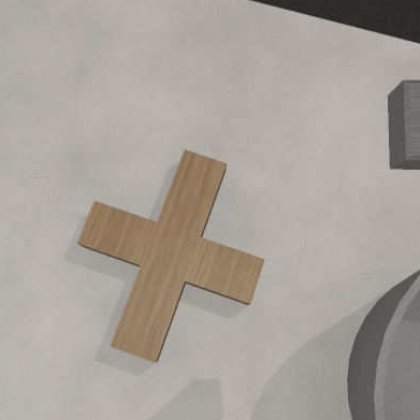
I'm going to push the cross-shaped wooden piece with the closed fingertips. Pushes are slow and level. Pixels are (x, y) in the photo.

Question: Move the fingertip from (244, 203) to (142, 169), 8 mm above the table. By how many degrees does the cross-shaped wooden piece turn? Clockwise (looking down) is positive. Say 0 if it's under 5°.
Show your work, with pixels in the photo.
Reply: In the photo, it goes mostly left.
The center of mass is at (171, 253).
The push's line passes above the center of mass.
Pushing left, above the center of mass, turns it counterclockwise.
Answer: -44
